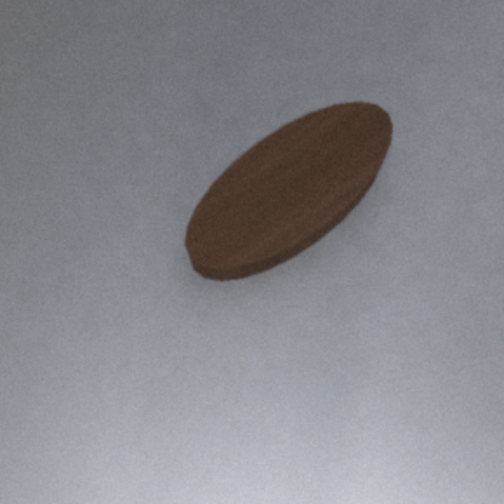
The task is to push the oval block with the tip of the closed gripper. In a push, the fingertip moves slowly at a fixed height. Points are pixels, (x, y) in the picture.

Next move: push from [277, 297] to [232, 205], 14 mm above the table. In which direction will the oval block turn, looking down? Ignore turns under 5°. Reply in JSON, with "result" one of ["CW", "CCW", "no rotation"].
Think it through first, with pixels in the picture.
In the picture, it goes mostly up.
The center of mass is at [288, 193].
The push's line passes left of the center of mass.
Pushing up, left of the center of mass, turns it clockwise.
Answer: {"result": "CW"}
